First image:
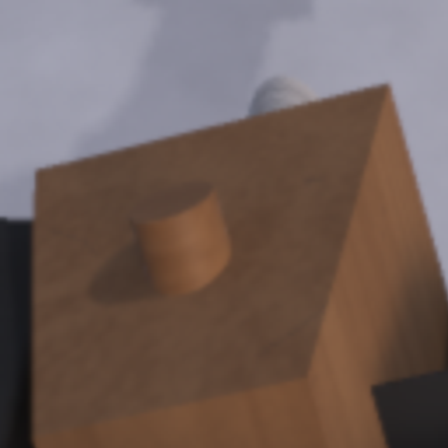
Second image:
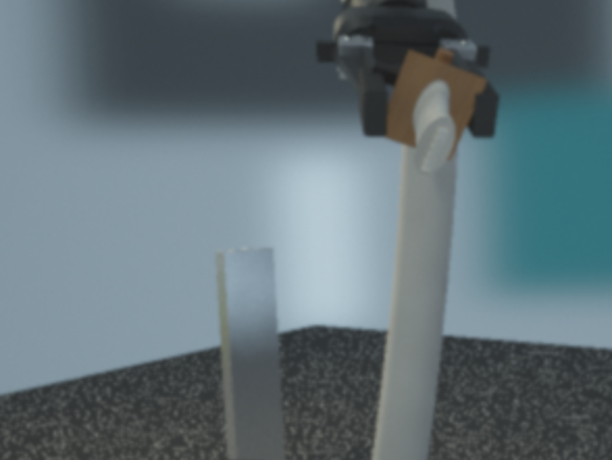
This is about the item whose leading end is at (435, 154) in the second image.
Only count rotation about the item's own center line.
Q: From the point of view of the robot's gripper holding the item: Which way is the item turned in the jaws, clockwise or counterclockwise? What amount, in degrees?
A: counterclockwise, 17.2°
